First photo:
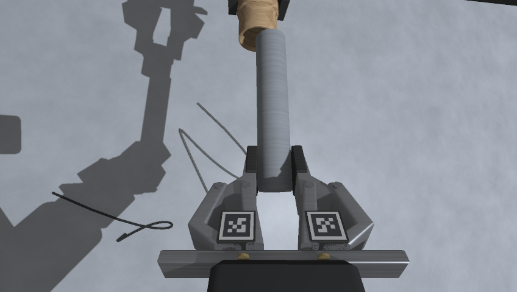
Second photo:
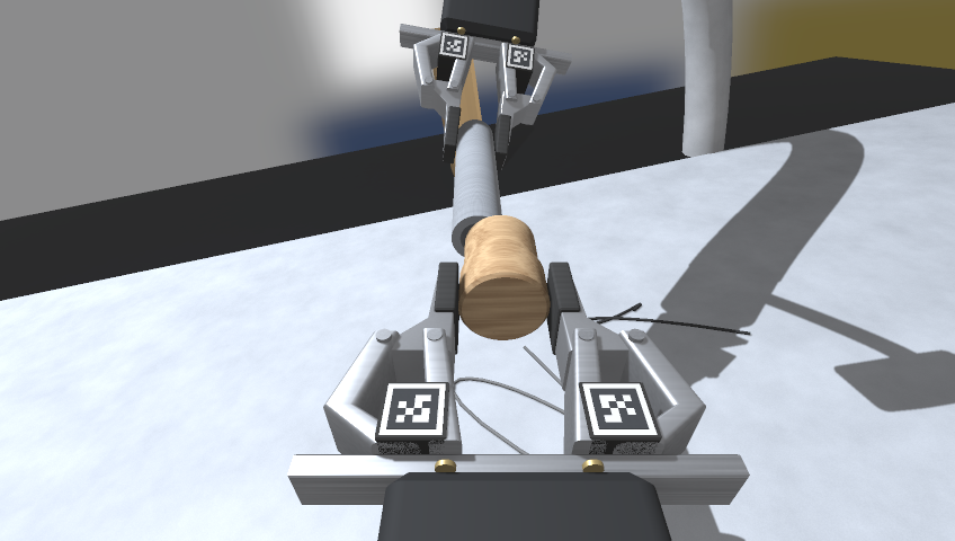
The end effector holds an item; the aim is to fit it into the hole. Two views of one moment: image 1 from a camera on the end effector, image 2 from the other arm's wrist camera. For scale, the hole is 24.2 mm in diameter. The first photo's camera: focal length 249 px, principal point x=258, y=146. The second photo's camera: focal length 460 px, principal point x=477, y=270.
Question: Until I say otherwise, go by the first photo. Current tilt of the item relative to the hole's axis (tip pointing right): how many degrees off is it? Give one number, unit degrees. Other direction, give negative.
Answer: -1

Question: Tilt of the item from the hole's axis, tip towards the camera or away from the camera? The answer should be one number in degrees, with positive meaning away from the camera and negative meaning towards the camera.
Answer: -1

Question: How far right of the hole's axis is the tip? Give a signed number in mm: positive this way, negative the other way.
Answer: 10

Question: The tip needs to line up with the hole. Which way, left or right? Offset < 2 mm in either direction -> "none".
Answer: Left

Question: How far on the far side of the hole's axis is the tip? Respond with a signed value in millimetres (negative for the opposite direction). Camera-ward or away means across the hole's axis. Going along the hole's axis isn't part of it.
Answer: -1
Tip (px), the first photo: x=270, y=38
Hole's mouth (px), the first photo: x=257, y=40
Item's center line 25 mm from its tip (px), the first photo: x=271, y=67
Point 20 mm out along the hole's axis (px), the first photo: x=257, y=62
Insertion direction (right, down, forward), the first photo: [0.00, -0.97, 0.26]
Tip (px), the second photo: x=478, y=238
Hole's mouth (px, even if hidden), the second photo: x=499, y=245
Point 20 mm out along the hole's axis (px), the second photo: x=498, y=220
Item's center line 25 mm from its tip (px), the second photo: x=477, y=209
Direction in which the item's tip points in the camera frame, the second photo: [0.02, 0.60, -0.80]
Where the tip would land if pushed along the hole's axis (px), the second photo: x=478, y=239
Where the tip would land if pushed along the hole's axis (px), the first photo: x=270, y=38
